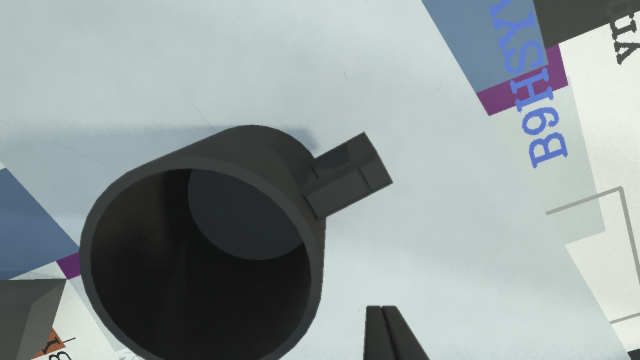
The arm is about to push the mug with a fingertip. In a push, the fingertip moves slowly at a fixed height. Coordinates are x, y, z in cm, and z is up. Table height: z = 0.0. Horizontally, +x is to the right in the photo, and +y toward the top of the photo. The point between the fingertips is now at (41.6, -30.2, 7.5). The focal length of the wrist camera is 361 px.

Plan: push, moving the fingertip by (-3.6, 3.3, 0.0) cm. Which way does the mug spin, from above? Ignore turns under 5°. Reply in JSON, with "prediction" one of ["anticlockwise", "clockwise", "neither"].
{"prediction": "anticlockwise"}

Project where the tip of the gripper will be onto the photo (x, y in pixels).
(267, 216)
